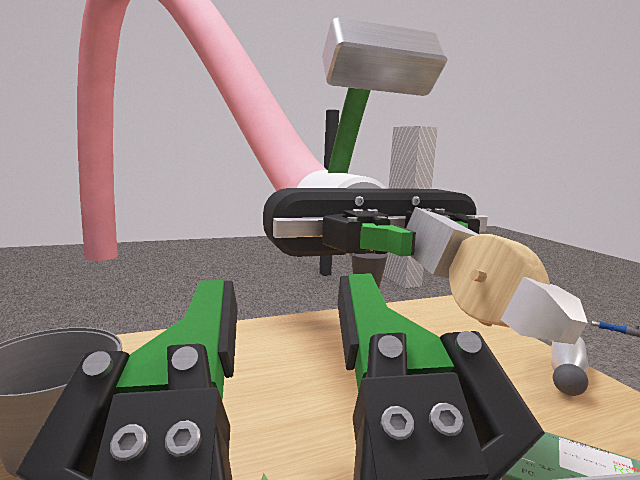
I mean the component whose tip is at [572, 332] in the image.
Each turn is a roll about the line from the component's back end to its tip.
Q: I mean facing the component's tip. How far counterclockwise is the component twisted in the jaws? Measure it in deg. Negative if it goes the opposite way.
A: -16
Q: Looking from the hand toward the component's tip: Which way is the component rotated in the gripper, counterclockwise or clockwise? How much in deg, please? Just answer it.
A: counterclockwise, 16°
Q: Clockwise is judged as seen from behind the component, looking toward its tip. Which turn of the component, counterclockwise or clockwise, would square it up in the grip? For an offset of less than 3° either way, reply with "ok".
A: clockwise
